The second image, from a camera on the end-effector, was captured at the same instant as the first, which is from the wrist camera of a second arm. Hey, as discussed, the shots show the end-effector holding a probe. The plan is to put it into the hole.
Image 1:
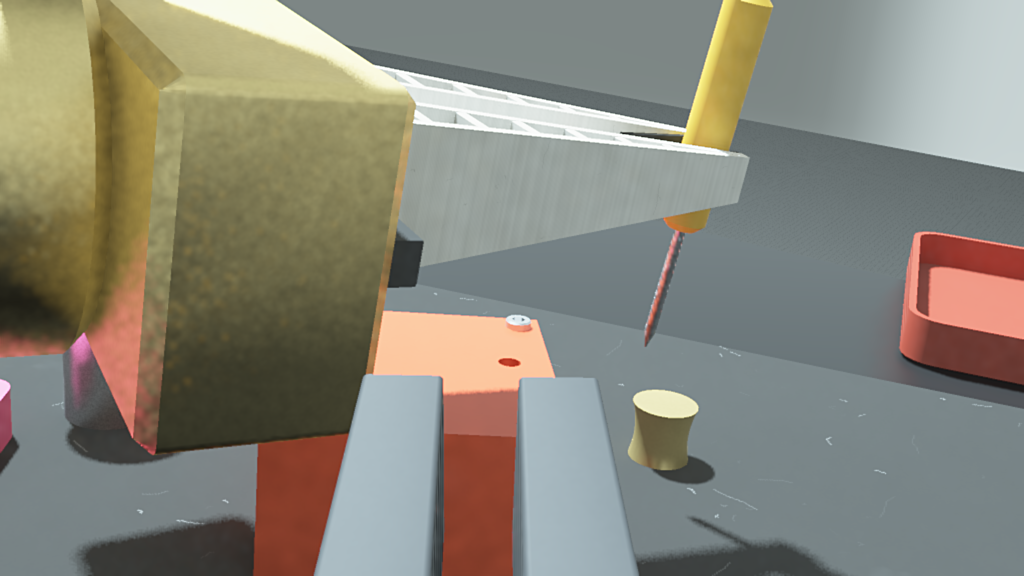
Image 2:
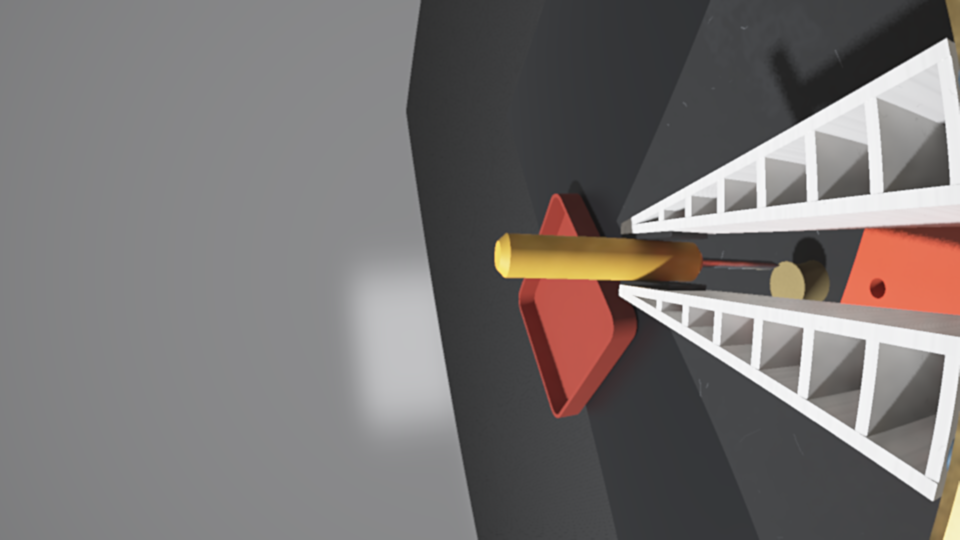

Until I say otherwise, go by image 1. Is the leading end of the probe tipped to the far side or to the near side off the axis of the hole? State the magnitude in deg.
Far side, 1°

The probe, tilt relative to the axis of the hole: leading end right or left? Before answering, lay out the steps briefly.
Leading end at (645, 346)
50 mm back along its center line: (702, 157)
If it were straight, that would be at (673, 151)
The difference has a component of 28.8 px right
At about 4.25 px/mm, that's 28.8 / 4.25 = 6.8 mm
Its tail end leans asin(6.8 / 50) = 8° that way, so its leading end points left
So: Left

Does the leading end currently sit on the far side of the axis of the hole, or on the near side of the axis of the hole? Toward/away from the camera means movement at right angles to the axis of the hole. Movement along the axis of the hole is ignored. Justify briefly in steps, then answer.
Image 1: leading end at (645, 346), hole at (509, 362)
Image 2: leading end at (779, 265), hole at (877, 288)
Let g be the gap along the axis, d the offset away from image 1's camera, and s the offset to the right in image 1
s ≈ 32.5 mm
In image 1 it looks 7.4 mm out along the axis: 0.93 g + 0.38 d - 0.02 s = 7.4
In image 2 it looks -12.5 mm across the axis (down is positive): 0.68 d - 0.74 s = -12.5
Solving: g = 1.7 mm, d = 17.0 mm
So: Far side
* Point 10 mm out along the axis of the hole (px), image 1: (513, 323)
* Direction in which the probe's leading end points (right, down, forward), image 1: [-0.23, 0.91, 0.35]
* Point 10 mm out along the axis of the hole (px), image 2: (857, 292)
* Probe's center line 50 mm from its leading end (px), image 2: (640, 259)
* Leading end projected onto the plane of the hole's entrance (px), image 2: (783, 265)
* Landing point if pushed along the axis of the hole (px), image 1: (644, 354)

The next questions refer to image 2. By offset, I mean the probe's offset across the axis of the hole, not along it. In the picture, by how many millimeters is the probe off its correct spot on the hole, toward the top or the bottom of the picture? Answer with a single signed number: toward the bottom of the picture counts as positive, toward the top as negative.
-10.3 mm
